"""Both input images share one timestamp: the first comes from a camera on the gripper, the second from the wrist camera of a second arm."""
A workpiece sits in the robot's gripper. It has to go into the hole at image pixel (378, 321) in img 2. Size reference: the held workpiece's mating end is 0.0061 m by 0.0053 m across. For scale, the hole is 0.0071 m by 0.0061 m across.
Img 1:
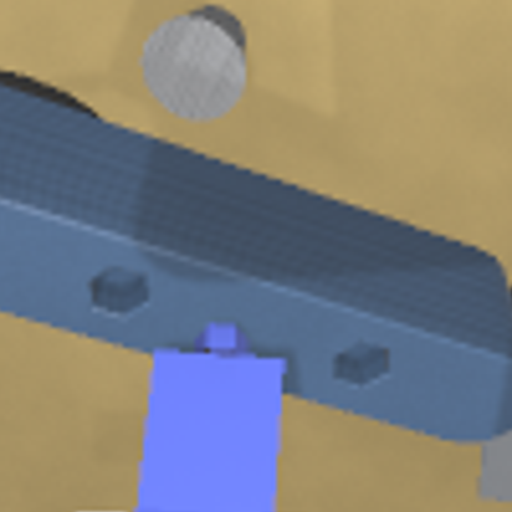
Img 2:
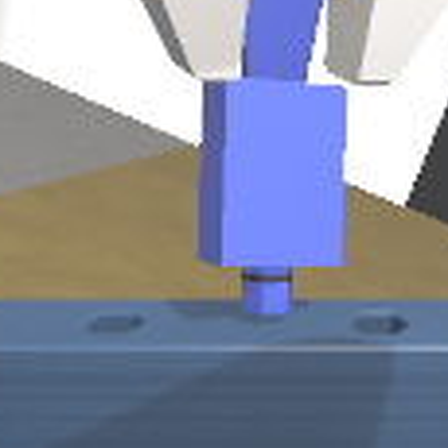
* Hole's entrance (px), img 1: [119, 293]
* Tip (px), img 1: [222, 338]
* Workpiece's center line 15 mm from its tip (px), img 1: [212, 450]
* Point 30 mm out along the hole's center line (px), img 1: [126, 494]
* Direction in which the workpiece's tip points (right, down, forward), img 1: [0.08, -0.87, 0.48]
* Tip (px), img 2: [266, 311]
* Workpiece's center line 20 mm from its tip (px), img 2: [272, 135]
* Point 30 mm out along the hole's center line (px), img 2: [386, 52]
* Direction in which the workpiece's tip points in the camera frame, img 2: [-0.04, 0.99, 0.15]
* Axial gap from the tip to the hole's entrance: 0.08 cm
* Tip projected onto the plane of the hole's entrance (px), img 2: [266, 317]
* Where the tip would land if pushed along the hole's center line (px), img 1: [221, 333]
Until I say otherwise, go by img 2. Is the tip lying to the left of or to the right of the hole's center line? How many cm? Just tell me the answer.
1.28 cm left
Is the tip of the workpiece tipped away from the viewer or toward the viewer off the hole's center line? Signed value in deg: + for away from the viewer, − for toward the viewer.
-14
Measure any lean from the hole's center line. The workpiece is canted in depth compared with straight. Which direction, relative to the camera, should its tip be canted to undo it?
Away from the camera
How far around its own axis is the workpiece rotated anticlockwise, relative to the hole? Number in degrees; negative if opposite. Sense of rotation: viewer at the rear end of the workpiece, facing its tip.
23
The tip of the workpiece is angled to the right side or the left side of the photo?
It is angled to the left side.
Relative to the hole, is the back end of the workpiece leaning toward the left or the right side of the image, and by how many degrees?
Toward the right side, 2 degrees
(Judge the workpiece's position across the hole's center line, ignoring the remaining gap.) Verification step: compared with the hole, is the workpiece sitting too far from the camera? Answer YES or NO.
YES
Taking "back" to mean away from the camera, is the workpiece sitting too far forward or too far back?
too far back
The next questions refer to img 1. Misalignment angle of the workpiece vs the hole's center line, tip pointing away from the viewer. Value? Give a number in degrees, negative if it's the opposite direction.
-11
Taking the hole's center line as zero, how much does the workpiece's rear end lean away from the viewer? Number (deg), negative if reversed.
11
